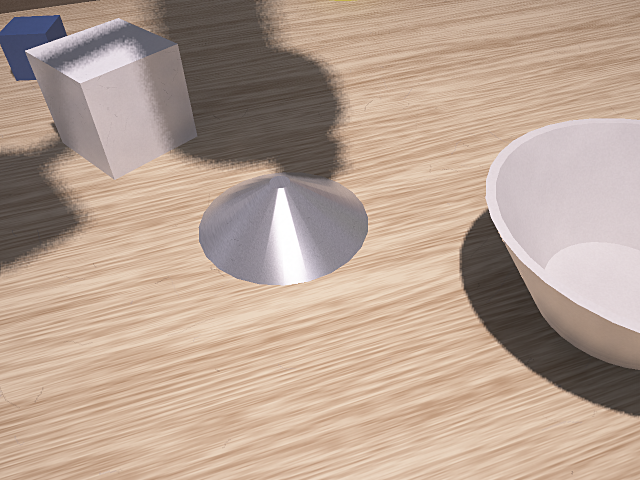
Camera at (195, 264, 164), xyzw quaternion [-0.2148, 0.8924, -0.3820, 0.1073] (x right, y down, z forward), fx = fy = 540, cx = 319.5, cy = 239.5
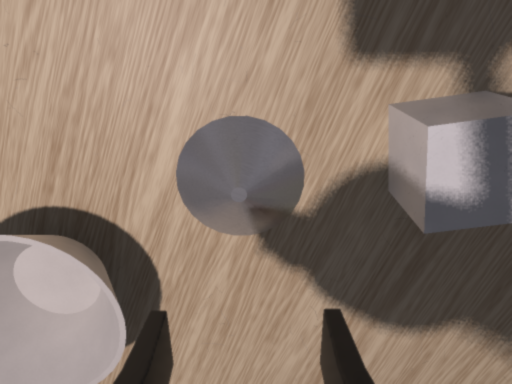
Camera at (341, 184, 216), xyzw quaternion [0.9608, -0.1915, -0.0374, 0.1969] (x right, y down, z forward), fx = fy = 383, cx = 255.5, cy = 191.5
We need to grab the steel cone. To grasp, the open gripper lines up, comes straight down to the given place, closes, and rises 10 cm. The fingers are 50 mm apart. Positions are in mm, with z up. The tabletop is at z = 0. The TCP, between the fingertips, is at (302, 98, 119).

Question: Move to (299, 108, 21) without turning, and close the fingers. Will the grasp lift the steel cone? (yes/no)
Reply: no

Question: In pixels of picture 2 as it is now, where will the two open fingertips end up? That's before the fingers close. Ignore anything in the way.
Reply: (192, 196) and (282, 195)
